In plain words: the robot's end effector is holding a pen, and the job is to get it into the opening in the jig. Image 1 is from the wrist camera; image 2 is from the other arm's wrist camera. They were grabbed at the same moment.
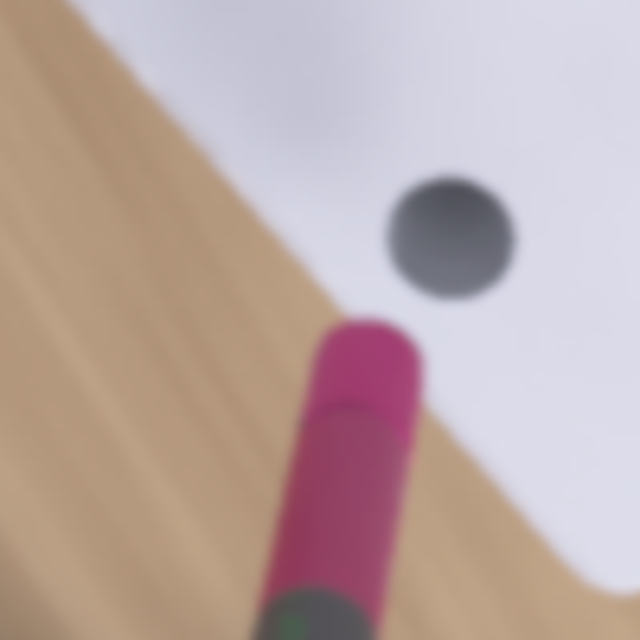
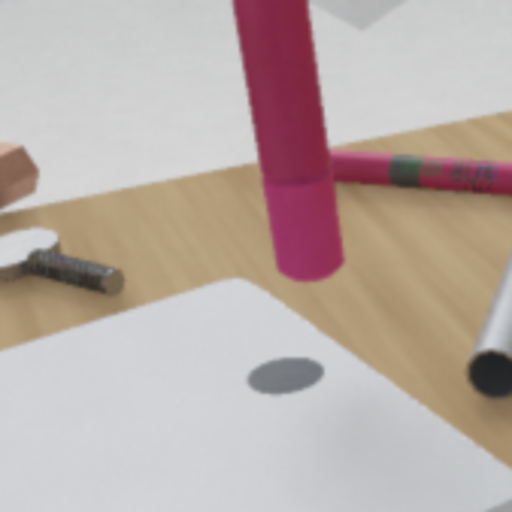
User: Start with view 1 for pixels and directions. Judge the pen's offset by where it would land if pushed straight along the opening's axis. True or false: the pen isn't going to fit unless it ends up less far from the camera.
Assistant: True
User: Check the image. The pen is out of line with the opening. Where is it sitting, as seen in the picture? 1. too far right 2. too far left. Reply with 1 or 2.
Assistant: 2
